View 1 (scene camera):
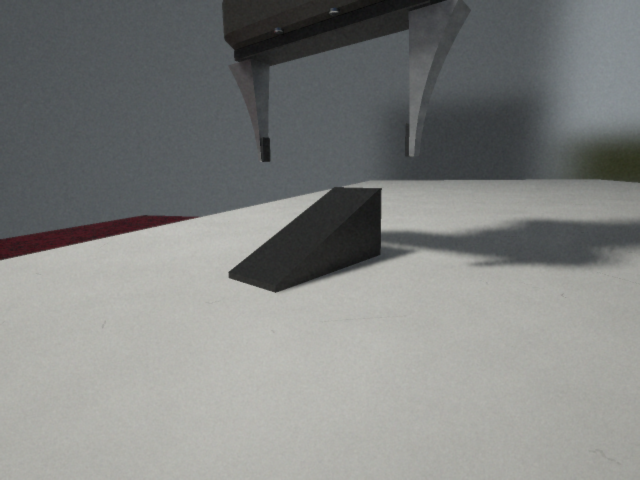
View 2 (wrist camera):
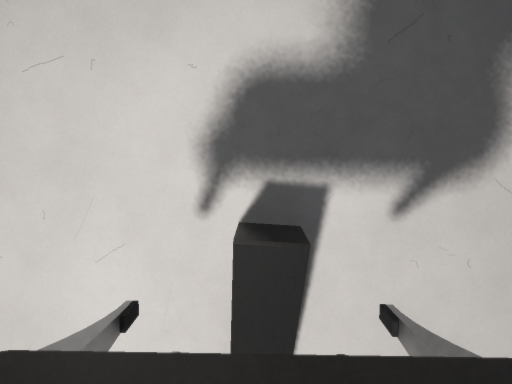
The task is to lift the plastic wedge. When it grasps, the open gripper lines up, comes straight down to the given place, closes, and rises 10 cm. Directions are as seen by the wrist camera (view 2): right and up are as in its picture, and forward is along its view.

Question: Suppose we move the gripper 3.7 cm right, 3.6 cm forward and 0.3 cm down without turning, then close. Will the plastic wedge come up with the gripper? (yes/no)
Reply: no

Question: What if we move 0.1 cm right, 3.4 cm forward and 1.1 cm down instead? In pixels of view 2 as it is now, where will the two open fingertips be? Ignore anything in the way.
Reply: (164, 307) and (357, 309)

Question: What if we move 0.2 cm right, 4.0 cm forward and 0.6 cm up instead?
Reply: (168, 269) and (354, 272)

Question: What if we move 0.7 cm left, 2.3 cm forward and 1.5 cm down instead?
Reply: (139, 325) and (344, 328)

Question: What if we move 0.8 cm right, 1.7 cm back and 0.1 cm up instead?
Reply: (146, 319) and (419, 323)

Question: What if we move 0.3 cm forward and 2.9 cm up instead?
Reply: (141, 231) and (376, 234)
